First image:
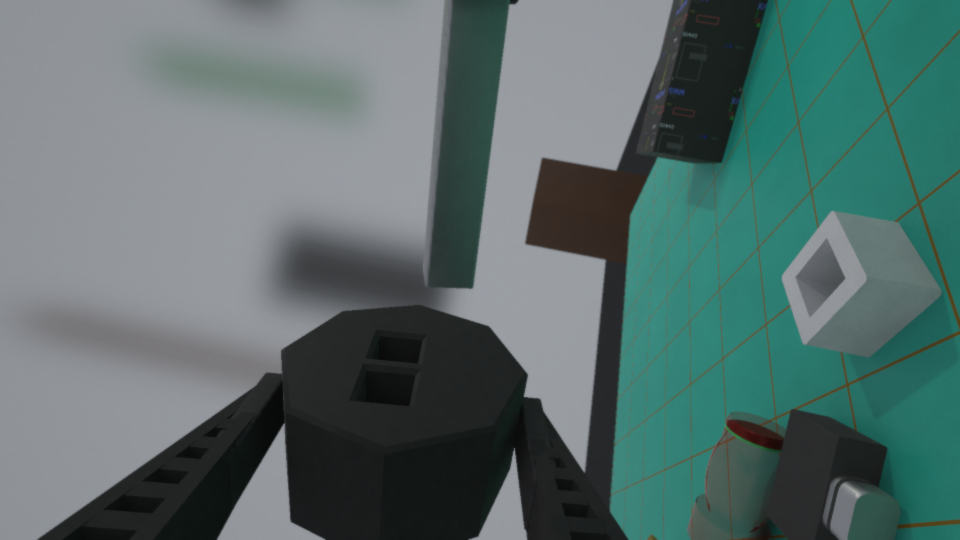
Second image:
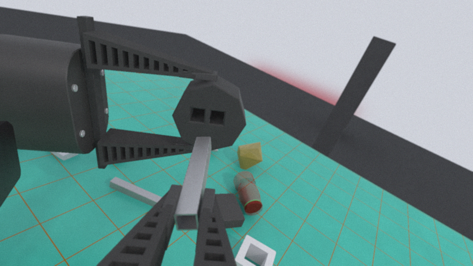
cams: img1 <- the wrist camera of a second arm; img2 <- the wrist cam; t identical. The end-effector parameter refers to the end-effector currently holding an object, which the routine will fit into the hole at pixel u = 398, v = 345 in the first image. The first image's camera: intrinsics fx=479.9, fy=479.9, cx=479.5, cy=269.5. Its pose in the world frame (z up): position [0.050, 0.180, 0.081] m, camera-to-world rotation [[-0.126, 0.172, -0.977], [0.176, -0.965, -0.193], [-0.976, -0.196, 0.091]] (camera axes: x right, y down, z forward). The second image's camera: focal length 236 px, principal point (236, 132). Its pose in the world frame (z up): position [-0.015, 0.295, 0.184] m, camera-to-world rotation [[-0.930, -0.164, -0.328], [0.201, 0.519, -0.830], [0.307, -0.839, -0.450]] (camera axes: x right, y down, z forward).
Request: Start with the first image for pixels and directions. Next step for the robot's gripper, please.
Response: Roll the object 9° clockwise, as seen from its tail end. Move the object 10 mm left and 7 mm away from the camera. Then push it straight in.
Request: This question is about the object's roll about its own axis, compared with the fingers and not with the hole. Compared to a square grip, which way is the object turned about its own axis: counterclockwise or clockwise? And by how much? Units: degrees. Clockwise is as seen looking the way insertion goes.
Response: 9° counterclockwise
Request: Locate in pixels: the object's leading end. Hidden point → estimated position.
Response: (447, 277)
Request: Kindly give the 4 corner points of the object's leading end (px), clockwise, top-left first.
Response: (422, 267), (467, 269), (473, 288), (425, 287)
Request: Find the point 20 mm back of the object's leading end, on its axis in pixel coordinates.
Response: (456, 185)
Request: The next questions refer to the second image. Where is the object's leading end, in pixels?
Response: (203, 143)
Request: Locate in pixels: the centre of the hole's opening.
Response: (216, 118)
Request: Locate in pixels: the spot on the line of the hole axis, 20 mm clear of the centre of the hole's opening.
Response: (215, 129)
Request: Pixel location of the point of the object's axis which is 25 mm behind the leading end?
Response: (199, 163)
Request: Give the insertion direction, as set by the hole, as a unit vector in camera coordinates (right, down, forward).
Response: [-0.02, -0.45, 0.89]
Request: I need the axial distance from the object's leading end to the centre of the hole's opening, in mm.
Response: 22
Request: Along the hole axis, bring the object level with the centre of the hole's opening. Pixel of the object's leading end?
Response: (207, 129)
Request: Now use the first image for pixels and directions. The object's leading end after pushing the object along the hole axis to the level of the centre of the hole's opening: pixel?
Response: (438, 365)
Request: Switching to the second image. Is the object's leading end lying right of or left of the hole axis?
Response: left
